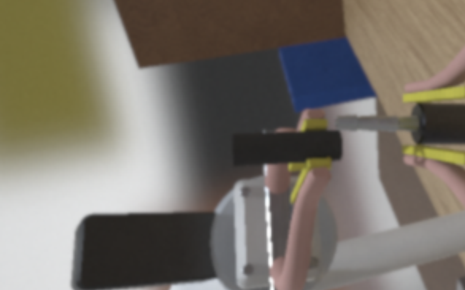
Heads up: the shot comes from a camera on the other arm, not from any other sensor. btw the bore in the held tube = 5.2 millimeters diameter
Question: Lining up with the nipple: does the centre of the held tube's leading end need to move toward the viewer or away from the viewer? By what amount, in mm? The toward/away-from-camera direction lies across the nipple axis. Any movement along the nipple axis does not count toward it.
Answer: Unclear from this view: somewhere between 10.0 mm away and 21.0 mm away. I'd look again from closer, or from another side.

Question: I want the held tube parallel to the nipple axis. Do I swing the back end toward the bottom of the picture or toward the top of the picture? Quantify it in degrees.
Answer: Up, 2°

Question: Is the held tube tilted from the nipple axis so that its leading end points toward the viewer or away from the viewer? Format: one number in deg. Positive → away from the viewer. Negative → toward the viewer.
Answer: 1
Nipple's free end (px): [336, 122]
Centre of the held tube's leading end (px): [340, 145]
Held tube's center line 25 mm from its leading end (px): [233, 150]
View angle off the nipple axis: 80°
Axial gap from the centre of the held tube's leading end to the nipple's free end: 1.3 mm
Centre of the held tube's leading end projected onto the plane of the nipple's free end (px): [345, 145]
